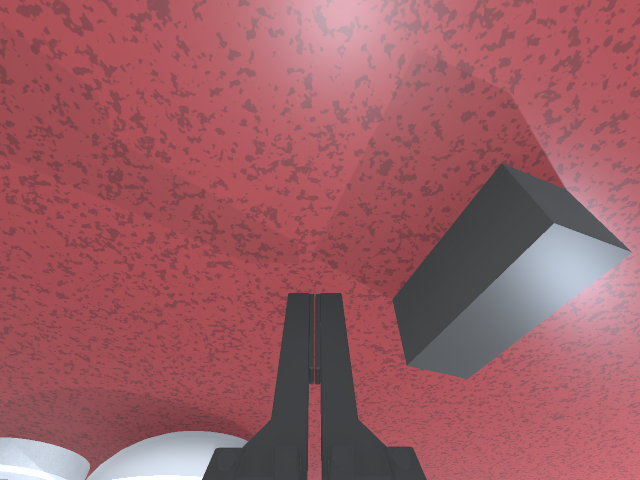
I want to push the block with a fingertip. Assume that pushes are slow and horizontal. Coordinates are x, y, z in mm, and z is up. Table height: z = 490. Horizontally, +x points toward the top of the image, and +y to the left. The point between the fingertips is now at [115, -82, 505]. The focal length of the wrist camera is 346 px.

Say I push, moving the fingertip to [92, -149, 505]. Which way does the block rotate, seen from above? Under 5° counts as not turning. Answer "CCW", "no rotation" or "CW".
CCW
